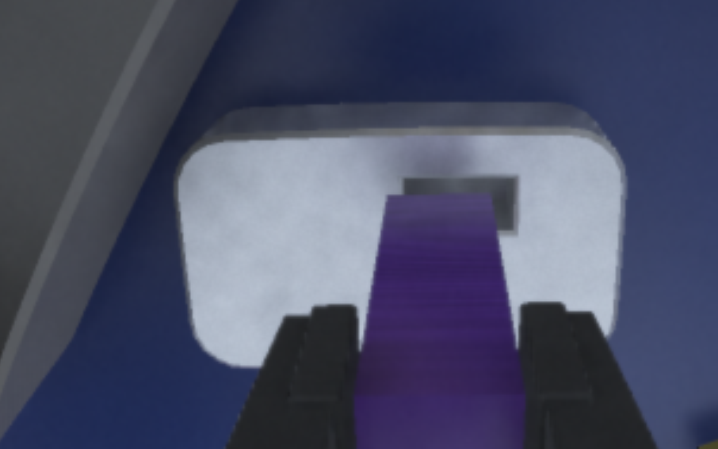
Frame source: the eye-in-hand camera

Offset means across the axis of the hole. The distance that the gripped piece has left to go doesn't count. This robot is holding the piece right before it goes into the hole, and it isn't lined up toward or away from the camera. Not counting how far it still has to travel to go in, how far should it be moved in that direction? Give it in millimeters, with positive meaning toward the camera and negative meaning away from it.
-2 mm

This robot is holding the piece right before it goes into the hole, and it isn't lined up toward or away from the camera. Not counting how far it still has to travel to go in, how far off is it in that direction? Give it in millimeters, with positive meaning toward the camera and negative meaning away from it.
+2 mm

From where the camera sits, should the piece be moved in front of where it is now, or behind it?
behind

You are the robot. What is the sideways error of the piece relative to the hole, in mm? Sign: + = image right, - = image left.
-4 mm

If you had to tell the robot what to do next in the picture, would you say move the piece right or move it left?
I'd say move it right.
